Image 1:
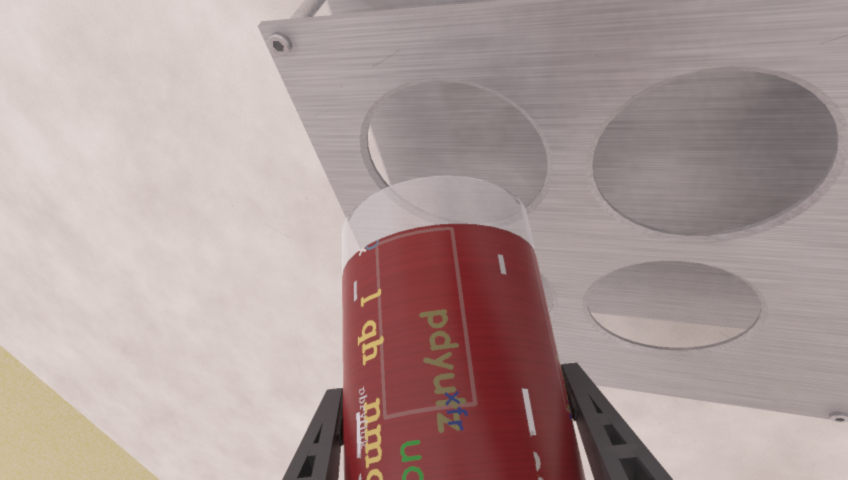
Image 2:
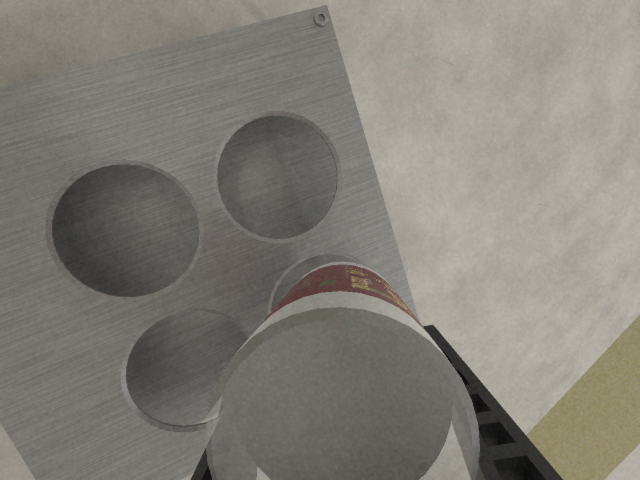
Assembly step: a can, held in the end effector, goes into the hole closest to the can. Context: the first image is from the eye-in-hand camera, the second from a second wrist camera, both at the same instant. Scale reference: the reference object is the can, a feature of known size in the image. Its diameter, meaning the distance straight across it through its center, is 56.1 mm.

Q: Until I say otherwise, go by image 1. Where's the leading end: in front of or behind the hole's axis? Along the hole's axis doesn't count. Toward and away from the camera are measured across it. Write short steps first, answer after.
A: Image 1: leading end at (434, 227), hole at (453, 164)
Image 2: leading end at (342, 319), hole at (327, 310)
Let g be the gap along the axis, d the offset away from image 1's camera, and s the offset to the right in image 1
s ≈ 0.7 mm
In image 1 it looks 19.8 mm out along the axis: 0.69 g + 0.72 d = 19.8
In image 2 it looks 8.4 mm out along the axis: 0.43 g - 0.61 d - 0.66 s = 8.4
Solving: g = 25.3 mm, d = 3.3 mm
Answer: behind
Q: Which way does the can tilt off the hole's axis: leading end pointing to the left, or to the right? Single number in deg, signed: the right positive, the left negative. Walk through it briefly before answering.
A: Leading end at (434, 227)
50 mm back along its center line: (453, 392)
If it were straight, that would be at (384, 376)
The difference has a component of 71.3 px to the right
At about 3.95 px/mm, that's 71.3 / 3.95 = 18.1 mm
Its tail end leans asin(18.1 / 50) = 21° that way, so its leading end points to the left
Answer: -21
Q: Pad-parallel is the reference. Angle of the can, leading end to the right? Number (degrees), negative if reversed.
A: 0
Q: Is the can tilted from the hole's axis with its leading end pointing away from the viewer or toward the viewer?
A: toward
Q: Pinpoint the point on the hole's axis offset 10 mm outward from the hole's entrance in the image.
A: (445, 185)
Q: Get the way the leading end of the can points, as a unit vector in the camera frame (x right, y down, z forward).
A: [-0.09, -0.86, 0.50]
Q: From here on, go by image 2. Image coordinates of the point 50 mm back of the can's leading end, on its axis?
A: (341, 354)
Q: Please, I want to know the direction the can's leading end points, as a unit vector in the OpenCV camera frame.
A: [0.07, -0.03, 1.00]
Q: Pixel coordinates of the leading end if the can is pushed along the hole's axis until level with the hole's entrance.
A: (326, 304)
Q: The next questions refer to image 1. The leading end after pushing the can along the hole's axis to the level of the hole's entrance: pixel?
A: (452, 172)
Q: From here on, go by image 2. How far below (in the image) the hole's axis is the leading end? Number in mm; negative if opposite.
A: -3.4
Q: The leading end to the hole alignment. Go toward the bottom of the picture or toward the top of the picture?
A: down
